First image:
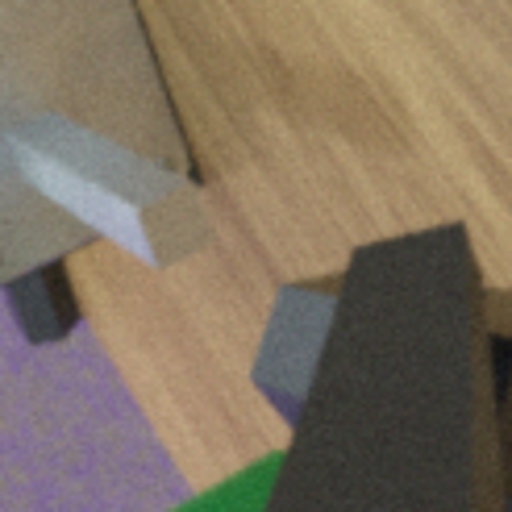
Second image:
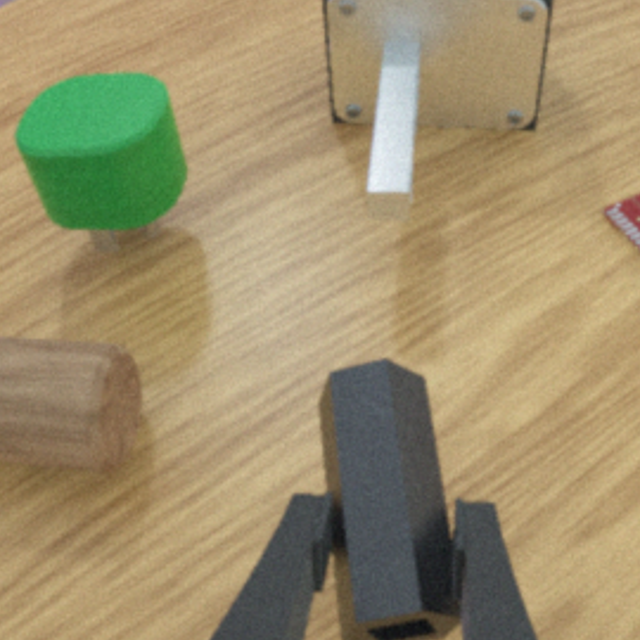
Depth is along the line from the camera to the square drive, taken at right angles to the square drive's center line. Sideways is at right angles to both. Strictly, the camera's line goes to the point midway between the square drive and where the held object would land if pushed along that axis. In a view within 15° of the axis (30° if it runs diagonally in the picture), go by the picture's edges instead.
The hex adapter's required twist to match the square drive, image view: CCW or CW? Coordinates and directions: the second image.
CW
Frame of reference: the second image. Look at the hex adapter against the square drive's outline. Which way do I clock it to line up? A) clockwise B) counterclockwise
A
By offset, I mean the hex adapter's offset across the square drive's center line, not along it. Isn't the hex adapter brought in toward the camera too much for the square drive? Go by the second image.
Yes
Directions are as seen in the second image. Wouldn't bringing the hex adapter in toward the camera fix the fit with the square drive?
No
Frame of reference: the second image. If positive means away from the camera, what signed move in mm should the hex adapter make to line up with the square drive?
+4.8 mm
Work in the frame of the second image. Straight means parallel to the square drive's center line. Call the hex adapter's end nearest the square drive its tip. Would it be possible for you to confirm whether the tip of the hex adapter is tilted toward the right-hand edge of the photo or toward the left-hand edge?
It is tilted toward the left-hand edge.
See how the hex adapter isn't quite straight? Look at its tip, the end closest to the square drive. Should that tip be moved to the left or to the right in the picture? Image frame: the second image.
Right
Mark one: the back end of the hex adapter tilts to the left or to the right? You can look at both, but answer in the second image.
right
